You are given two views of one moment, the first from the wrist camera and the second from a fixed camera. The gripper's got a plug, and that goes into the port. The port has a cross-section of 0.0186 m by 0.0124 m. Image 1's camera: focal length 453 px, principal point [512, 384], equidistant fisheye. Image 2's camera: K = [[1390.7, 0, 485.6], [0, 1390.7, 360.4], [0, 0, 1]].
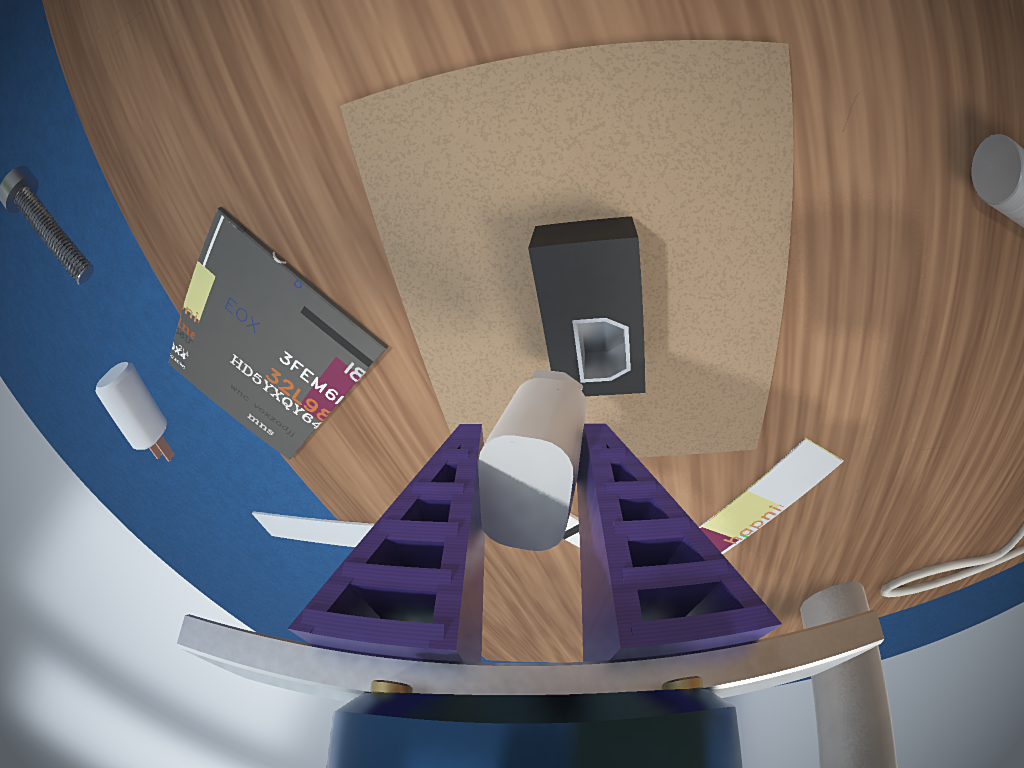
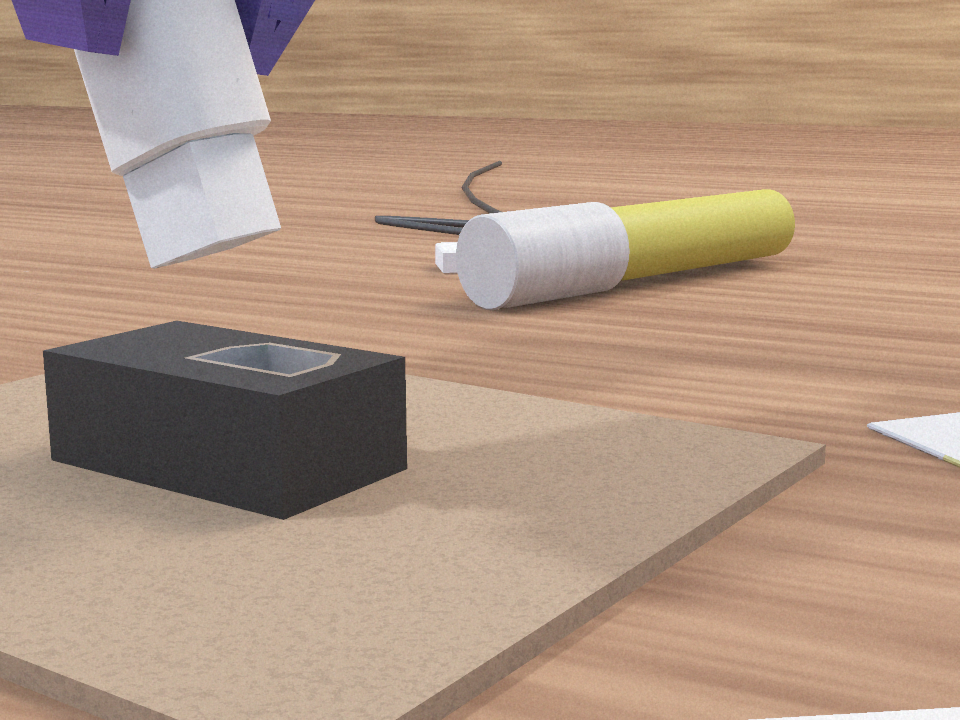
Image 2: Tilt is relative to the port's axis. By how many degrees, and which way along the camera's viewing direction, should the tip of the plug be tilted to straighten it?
11.9° away from the camera
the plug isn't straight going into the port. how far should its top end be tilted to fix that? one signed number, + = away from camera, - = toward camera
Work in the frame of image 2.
-11.9°
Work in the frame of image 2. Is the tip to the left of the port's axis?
yes
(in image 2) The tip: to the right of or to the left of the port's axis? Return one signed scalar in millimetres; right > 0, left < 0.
-6
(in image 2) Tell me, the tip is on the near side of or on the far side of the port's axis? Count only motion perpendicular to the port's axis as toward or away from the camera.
near side
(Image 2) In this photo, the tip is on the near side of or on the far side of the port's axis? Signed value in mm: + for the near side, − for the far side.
11
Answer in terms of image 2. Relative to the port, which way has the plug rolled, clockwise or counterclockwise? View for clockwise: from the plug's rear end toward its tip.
clockwise
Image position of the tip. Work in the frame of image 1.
[556, 405]
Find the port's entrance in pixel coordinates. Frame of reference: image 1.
[603, 350]
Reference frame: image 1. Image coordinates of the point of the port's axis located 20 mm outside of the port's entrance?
[604, 398]
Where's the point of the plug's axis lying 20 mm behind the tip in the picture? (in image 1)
[543, 441]
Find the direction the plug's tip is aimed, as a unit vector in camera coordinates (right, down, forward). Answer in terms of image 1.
[0.23, -0.34, 0.91]
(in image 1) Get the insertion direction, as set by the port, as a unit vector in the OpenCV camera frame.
[0.15, -0.62, 0.77]
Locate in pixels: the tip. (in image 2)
[221, 247]
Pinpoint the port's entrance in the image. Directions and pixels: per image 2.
[271, 357]
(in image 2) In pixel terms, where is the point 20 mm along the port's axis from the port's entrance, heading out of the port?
[265, 220]
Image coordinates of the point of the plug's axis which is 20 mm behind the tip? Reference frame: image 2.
[177, 103]
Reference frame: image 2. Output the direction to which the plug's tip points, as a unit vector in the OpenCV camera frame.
[0.28, 0.96, 0.07]
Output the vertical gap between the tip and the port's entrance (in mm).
18
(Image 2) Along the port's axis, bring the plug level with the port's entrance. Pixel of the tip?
[227, 377]
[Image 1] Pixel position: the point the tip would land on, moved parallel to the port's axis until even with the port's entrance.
[561, 363]
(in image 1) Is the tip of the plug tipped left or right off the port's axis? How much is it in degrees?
4.2° right
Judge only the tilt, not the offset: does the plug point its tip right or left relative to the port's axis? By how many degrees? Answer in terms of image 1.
4.2° right
